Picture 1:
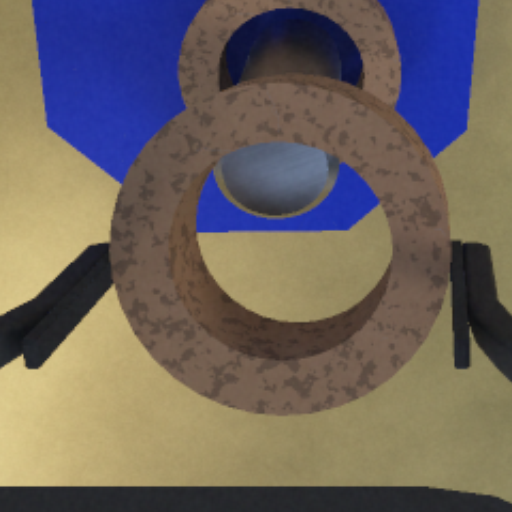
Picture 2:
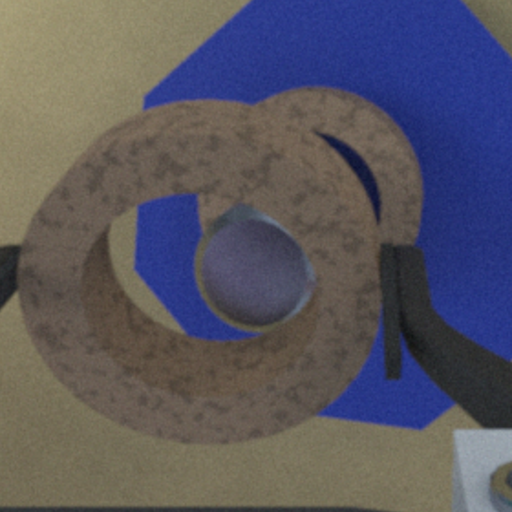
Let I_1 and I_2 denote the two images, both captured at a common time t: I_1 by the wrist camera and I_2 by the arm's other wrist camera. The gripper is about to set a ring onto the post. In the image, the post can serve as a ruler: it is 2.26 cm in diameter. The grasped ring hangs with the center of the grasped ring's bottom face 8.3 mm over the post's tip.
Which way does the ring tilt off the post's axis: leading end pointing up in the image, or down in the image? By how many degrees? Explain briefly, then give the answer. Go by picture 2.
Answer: Leading end at (216, 250)
10 mm back along its center line: (204, 288)
If it were straight, that would be at (195, 272)
The difference has a component of 17.1 px down in the image
At about 6.66 px/mm, that's 17.1 / 6.66 = 2.6 mm
Its rear end leans asin(2.6 / 10) = 15° that way, so its leading end points up in the image
Answer: Up, 15 degrees

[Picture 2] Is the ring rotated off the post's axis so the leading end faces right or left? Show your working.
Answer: Leading end at (216, 250)
10 mm back along its center line: (204, 288)
If it were straight, that would be at (195, 272)
The difference has a component of 7.9 px right
At about 6.51 px/mm, that's 7.9 / 6.51 = 1.2 mm
Its rear end leans asin(1.2 / 10) = 7° that way, so its leading end points left
Answer: Left

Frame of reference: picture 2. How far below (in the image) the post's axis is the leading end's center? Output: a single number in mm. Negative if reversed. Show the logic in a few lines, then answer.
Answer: Leading end at (216, 250), post at (253, 273)
Gap along the axis ≈ 8.3 mm
Pushed straight on, it lands at (232, 235)
Its miss has a component of 36.5 px up in the image
Scale that way ≈ 5.75 px/mm
Offset = 36.5 / 5.75 = 6.3 mm
Answer: -6.3
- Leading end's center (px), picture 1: (296, 225)
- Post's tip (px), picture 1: (275, 170)
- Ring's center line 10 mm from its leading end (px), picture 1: (284, 246)
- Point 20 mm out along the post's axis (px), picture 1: (264, 234)
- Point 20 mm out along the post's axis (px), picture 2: (216, 320)
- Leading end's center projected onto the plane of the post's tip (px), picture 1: (299, 199)
